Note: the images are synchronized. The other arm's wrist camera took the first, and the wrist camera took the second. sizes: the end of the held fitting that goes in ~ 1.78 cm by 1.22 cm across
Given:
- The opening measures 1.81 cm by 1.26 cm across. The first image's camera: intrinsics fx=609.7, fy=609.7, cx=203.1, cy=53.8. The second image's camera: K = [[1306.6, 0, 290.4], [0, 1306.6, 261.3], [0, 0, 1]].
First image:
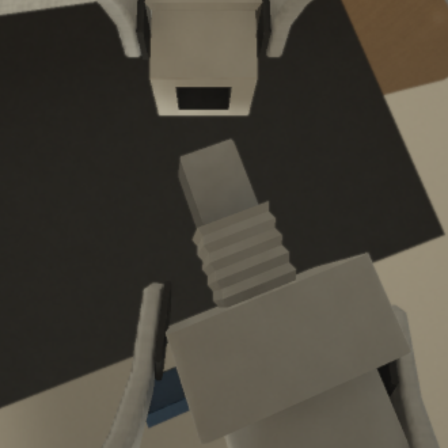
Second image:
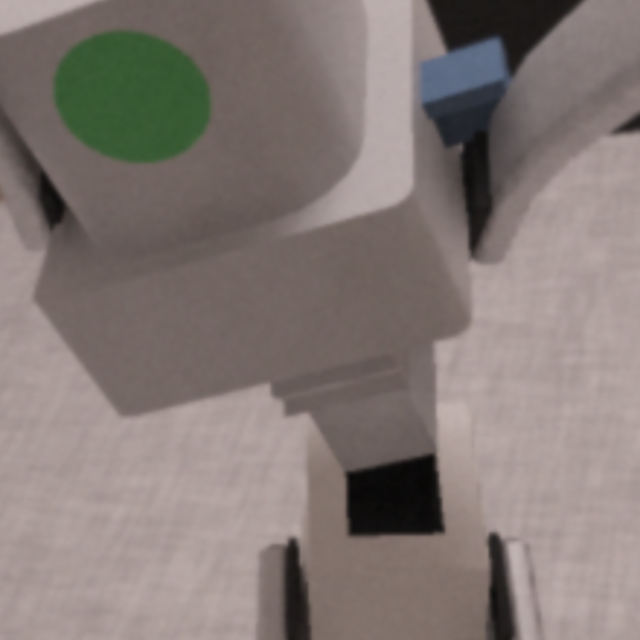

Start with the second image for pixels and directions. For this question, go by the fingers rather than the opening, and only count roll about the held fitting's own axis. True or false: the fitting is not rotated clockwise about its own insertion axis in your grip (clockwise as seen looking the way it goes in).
False
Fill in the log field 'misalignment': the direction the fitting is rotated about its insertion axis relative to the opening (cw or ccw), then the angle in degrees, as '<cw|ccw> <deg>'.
cw 4
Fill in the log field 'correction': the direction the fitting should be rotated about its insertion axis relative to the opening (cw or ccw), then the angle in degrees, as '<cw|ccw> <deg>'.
ccw 4
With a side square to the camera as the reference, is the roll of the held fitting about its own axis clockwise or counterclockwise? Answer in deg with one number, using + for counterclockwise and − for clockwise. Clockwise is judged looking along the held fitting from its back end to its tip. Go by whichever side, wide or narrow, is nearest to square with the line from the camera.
-21
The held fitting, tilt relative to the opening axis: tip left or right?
right
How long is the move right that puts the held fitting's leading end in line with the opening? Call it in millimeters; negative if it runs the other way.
-0.1
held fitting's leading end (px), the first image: [203, 156]
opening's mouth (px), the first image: [203, 99]
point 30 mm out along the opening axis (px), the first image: [203, 230]
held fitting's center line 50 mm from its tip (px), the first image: [289, 389]
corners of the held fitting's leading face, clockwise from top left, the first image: [180, 156], [230, 138], [223, 156], [178, 172]
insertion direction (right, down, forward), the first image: [0.00, -0.93, 0.37]
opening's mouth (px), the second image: [392, 480]
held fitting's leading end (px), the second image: [393, 410]
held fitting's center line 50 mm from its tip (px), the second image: [228, 107]
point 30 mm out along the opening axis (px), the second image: [392, 317]
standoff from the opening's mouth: 13.8 mm
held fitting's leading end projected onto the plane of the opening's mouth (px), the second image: [392, 480]
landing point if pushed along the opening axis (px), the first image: [203, 99]
